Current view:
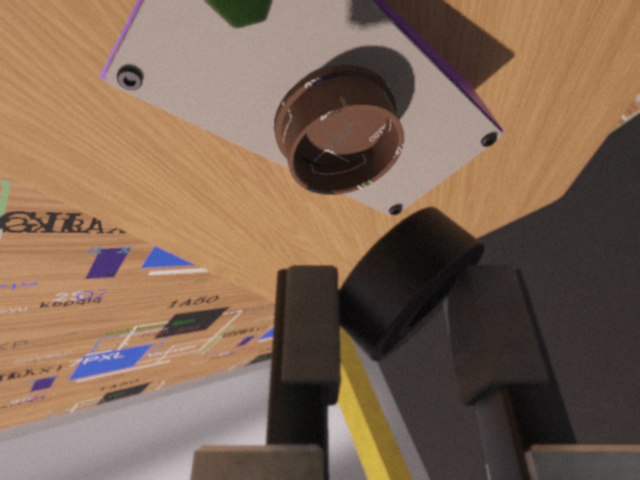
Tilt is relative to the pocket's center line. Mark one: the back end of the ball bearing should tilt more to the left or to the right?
left
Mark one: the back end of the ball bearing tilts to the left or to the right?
right
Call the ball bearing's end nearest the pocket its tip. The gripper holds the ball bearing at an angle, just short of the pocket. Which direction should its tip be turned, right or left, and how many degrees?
Right, 26 degrees
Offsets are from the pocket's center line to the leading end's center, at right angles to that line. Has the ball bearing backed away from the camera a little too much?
No
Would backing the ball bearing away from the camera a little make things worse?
No
